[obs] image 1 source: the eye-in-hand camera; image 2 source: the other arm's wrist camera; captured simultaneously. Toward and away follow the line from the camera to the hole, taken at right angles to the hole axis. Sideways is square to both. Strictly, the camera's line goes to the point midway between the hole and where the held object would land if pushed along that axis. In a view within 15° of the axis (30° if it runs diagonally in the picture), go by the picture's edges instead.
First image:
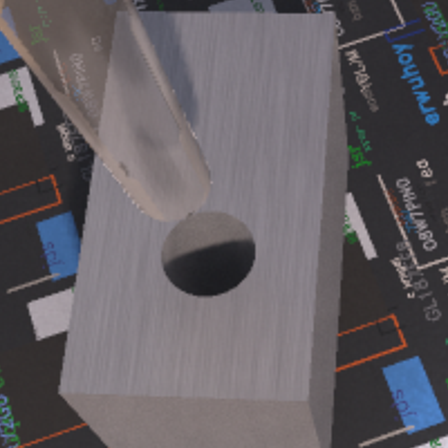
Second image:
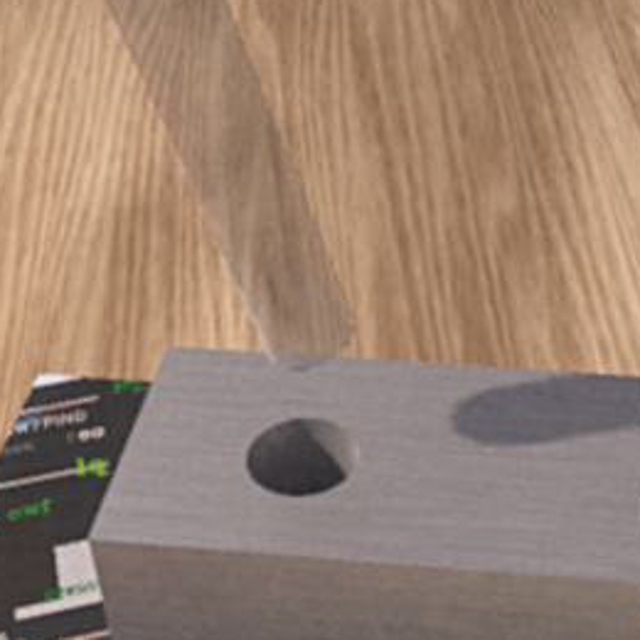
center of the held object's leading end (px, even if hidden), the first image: [170, 182]
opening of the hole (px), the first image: [208, 253]
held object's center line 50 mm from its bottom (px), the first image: [86, 42]
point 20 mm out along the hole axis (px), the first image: [185, 191]
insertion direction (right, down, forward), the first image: [0.05, 0.34, 0.94]
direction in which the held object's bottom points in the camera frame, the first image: [0.01, 0.11, 0.99]
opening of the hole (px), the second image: [302, 456]
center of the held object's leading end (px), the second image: [313, 341]
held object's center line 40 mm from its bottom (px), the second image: [204, 88]
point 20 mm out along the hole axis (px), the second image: [290, 344]
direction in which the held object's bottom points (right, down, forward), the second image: [0.27, 0.76, 0.60]
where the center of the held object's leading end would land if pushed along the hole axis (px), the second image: [322, 443]
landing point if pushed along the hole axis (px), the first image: [193, 240]
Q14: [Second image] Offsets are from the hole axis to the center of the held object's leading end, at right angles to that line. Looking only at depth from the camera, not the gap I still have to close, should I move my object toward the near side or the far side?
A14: Toward the near side.
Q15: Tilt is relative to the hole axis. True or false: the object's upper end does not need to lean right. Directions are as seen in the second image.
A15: false
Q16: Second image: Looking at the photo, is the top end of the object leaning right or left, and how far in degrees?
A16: Left, 14°
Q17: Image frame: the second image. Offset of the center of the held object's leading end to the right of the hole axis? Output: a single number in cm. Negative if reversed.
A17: 0.29
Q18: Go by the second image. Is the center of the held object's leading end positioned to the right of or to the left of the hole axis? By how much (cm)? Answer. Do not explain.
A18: right, 0.29 cm
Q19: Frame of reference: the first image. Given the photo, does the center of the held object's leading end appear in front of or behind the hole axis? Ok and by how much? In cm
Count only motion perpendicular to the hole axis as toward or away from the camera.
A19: behind, 0.32 cm
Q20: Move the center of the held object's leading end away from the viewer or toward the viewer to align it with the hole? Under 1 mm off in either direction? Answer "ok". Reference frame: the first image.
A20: toward
